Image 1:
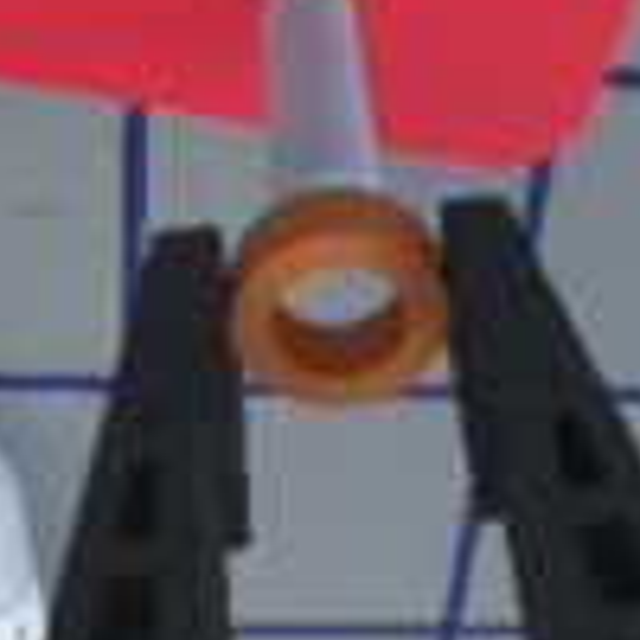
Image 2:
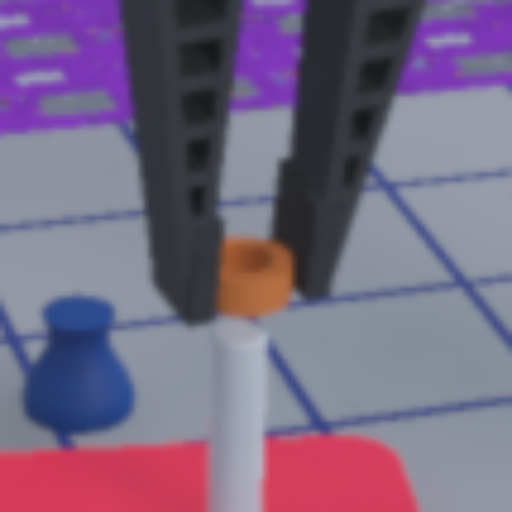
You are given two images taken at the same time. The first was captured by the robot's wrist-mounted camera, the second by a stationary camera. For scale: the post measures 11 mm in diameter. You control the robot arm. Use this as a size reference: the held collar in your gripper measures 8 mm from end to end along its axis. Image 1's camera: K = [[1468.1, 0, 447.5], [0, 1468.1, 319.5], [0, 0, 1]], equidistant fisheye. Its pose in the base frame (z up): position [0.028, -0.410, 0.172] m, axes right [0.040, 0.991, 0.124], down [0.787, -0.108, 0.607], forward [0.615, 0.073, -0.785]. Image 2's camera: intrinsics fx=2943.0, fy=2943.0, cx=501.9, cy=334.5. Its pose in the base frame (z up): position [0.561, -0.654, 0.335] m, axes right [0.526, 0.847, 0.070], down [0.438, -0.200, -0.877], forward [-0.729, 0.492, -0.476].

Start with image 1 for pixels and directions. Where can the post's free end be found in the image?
[328, 220]
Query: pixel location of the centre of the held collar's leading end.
[335, 271]
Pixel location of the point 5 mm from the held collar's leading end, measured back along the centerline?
[338, 304]
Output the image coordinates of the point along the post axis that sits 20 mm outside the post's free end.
[341, 349]
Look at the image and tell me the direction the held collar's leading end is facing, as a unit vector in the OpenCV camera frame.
[-0.12, -0.61, 0.78]
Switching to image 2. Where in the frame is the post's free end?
[239, 331]
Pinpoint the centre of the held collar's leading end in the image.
[241, 295]
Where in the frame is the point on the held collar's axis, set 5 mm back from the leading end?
[242, 272]
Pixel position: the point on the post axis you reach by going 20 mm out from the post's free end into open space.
[242, 241]
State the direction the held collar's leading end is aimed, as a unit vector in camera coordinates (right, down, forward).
[-0.07, 0.88, 0.48]
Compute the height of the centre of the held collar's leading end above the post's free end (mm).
8.3
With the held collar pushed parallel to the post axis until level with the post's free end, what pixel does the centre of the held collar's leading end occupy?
[240, 332]
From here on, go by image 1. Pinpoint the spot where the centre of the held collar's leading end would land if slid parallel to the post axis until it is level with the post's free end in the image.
[330, 222]
